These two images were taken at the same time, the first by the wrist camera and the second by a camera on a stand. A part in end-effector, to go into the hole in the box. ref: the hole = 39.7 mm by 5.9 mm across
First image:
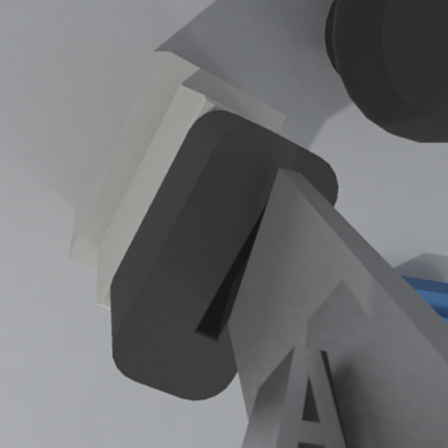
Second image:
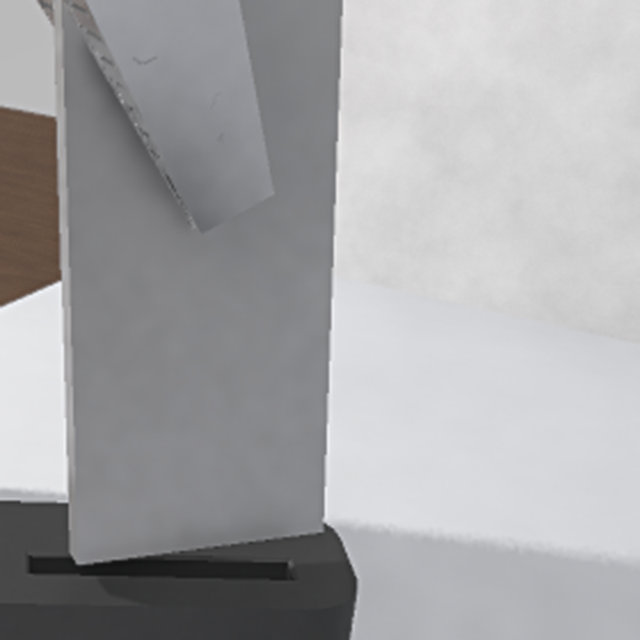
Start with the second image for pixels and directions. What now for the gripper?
Swing the part's back end 5 degrees right and 5 degrees toward the camera, pivoting on its tip. Twist it 13 degrees clockwise, as seen from its back end. Move the part 0.52 cm left and 0.09 cm toward the camera. Then push it straight in.
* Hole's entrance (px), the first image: (247, 265)
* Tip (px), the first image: (262, 251)
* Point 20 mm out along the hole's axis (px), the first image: (273, 303)
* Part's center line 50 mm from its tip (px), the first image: (324, 391)
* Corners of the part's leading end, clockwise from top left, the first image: (279, 167), (300, 172), (247, 327), (227, 323)
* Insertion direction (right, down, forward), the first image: [-0.14, -0.28, 0.95]
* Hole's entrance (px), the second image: (161, 565)
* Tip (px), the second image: (198, 543)
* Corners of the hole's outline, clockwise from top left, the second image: (29, 552), (288, 559), (294, 578), (28, 572)
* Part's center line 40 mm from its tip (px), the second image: (199, 281)
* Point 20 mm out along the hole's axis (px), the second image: (172, 445)
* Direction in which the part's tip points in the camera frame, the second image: [0.00, 0.94, 0.34]
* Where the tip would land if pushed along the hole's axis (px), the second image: (196, 566)
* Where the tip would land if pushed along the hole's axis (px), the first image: (257, 245)
